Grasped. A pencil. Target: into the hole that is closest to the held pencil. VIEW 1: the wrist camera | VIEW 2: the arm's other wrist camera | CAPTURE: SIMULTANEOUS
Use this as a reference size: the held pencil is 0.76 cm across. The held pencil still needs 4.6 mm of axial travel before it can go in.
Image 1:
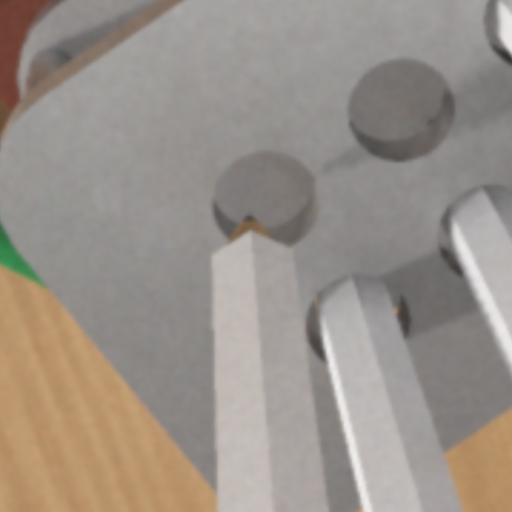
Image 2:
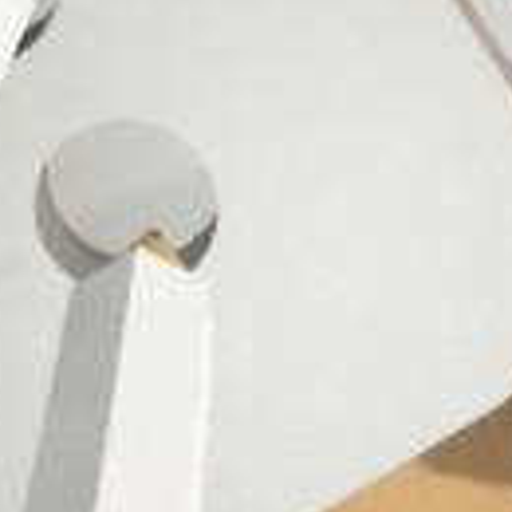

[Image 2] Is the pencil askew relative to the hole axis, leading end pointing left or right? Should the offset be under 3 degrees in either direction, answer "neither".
neither

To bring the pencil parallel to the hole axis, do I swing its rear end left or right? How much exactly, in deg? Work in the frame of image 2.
Left, 2 degrees

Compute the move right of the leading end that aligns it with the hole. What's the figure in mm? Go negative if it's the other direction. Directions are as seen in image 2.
-2

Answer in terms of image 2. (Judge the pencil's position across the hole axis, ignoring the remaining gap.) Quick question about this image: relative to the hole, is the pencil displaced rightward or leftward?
It's displaced rightward.

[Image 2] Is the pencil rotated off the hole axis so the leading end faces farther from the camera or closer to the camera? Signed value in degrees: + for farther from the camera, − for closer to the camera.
0

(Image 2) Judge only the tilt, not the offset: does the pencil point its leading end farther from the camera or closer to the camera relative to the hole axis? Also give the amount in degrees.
0 degrees

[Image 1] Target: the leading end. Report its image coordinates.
(249, 219)

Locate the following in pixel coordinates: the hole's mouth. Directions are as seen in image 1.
(266, 202)

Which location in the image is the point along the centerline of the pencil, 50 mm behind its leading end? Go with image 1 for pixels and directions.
(270, 472)

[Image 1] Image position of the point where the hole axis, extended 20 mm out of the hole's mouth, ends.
(282, 279)

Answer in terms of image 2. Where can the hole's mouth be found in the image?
(125, 208)

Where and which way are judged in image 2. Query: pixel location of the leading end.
(153, 236)

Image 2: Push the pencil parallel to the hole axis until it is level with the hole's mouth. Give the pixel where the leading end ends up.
(160, 210)

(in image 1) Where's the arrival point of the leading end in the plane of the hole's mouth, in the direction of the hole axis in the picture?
(246, 202)

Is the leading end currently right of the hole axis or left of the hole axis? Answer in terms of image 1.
Left

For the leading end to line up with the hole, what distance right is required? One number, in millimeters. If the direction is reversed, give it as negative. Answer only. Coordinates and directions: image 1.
2
